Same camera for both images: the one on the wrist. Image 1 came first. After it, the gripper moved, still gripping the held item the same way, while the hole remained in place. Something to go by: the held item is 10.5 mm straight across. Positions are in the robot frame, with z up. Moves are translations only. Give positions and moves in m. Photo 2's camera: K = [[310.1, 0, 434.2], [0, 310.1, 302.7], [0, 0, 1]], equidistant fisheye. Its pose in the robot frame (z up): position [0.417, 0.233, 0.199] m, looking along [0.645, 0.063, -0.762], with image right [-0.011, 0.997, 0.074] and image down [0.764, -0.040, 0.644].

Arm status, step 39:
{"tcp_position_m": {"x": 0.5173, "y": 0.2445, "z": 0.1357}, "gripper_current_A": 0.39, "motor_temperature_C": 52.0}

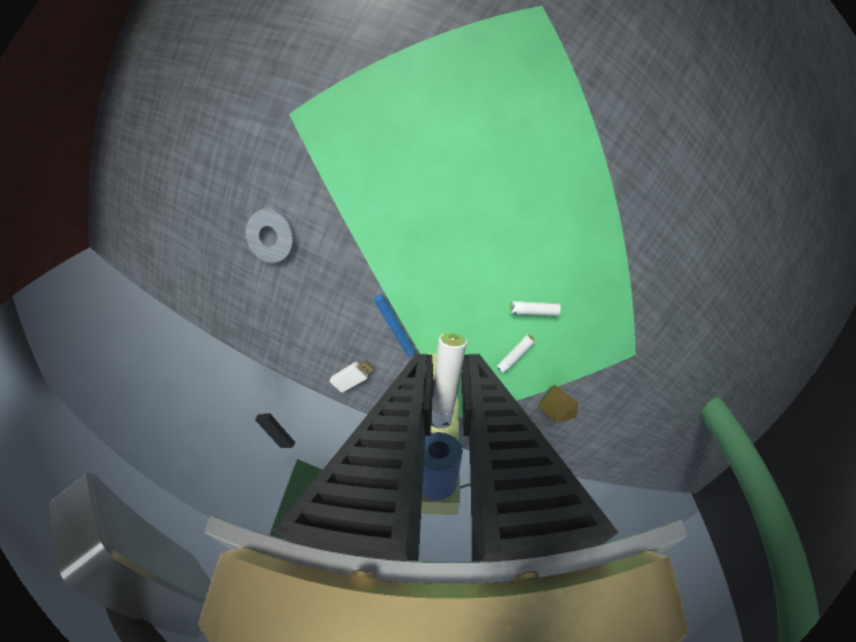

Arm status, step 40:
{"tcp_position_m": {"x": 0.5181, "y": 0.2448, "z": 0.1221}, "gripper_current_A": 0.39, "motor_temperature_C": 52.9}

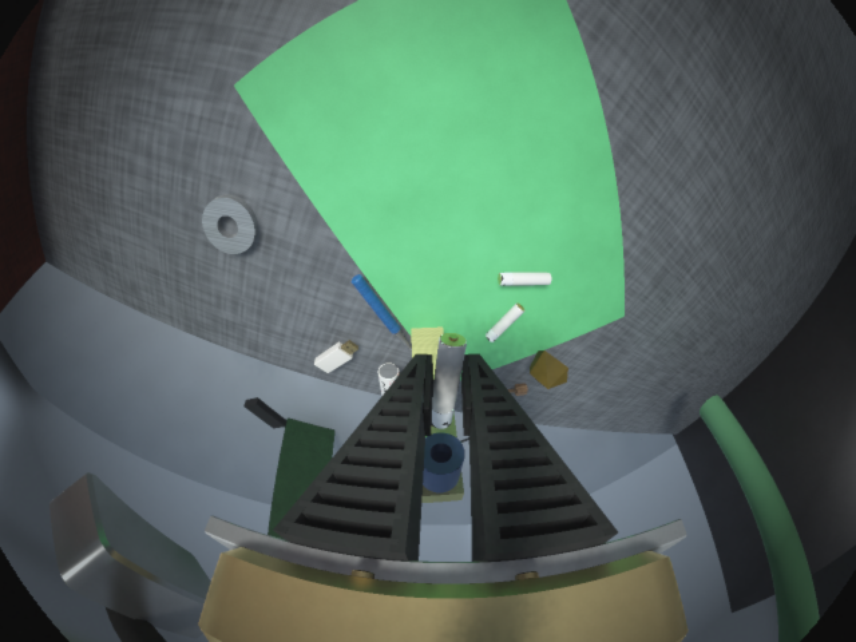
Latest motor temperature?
52.9 C

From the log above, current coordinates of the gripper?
{"x": 0.5181, "y": 0.2448, "z": 0.1221}

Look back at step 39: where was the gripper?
{"x": 0.5173, "y": 0.2445, "z": 0.1357}
